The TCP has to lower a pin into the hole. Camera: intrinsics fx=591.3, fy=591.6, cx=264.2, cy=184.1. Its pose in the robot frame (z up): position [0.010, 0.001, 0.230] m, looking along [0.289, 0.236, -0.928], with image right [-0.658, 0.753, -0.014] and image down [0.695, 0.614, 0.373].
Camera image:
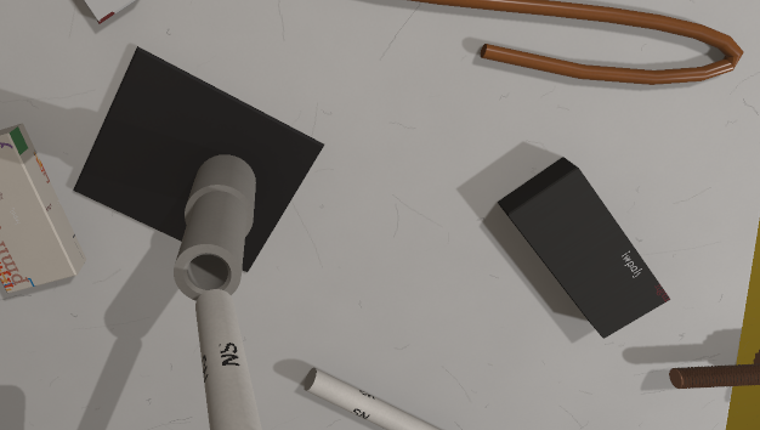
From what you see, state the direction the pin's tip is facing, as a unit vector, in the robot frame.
[0.10, -0.17, -0.98]
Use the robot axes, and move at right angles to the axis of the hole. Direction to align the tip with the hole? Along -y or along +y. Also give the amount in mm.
-y, 5.7 mm
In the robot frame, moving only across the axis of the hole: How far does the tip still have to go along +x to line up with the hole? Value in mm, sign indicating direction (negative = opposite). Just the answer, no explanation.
-3.3
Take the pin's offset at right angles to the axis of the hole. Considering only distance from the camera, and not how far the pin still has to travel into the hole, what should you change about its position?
Move it closer to the camera
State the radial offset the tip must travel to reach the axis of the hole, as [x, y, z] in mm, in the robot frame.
[-3.3, -5.7, 0.0]
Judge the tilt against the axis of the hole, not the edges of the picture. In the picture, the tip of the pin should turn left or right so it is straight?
right
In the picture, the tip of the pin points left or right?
left
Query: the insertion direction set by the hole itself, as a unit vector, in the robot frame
[0.00, 0.00, -1.00]
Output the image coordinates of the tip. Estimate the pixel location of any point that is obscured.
[214, 305]
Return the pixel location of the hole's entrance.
[207, 274]
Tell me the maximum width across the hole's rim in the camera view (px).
41 px
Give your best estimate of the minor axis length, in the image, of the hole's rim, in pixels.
36 px
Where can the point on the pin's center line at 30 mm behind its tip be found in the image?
[229, 390]
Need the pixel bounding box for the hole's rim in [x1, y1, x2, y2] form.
[186, 256, 227, 291]
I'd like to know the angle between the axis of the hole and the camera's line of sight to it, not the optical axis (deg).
31°
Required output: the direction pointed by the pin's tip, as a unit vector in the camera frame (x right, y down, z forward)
[-0.18, -0.40, 0.90]
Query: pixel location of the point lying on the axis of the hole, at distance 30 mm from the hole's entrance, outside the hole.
[192, 348]
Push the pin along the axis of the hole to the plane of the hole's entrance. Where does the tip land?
[216, 295]
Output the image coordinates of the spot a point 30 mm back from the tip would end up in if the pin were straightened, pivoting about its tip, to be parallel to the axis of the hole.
[201, 387]
